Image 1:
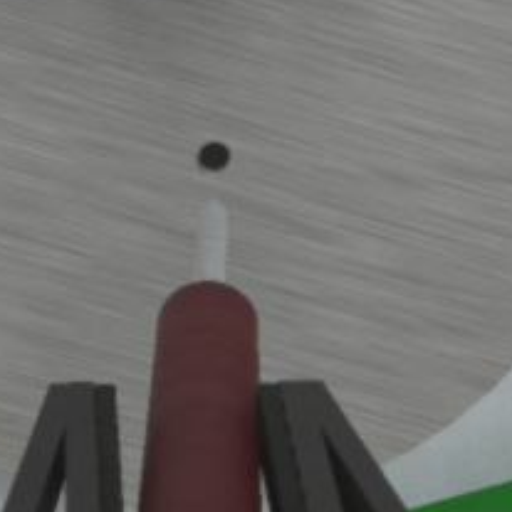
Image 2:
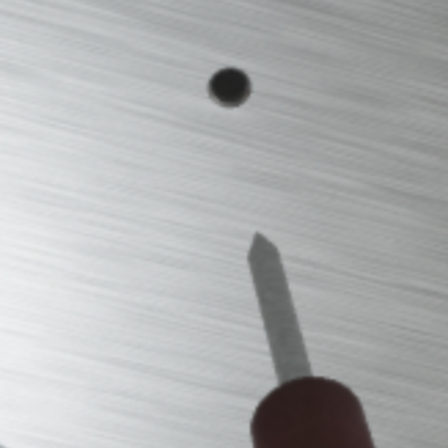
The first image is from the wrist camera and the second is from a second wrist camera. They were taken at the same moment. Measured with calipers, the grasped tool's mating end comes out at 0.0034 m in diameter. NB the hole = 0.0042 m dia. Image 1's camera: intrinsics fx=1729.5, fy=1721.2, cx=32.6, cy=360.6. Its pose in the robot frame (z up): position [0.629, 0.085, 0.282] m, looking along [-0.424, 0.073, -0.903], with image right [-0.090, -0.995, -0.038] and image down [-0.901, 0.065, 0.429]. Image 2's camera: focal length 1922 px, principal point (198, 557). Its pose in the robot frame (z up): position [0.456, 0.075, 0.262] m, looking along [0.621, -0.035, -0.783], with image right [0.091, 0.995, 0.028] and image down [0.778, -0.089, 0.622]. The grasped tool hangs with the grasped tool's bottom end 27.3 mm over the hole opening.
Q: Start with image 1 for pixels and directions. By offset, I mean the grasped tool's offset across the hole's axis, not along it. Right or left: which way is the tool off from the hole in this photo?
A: It's off to the left.

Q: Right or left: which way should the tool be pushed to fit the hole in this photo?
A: It should be pushed to the right.

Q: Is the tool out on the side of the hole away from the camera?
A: No

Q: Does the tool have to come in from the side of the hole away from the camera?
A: No

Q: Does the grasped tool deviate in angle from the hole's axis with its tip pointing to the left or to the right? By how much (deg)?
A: 4° right
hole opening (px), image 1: (214, 158)
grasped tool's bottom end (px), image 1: (213, 200)
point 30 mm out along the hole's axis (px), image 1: (228, 237)
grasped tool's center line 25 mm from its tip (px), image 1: (209, 282)
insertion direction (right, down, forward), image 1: [0.04, -0.43, 0.90]
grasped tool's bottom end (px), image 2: (257, 233)
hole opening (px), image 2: (229, 87)
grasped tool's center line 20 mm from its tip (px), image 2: (283, 331)
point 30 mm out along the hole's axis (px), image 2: (241, 213)
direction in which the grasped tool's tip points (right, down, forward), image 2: [-0.10, -0.61, 0.79]
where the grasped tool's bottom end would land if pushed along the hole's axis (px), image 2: (245, 118)
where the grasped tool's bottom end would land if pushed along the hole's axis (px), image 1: (202, 131)
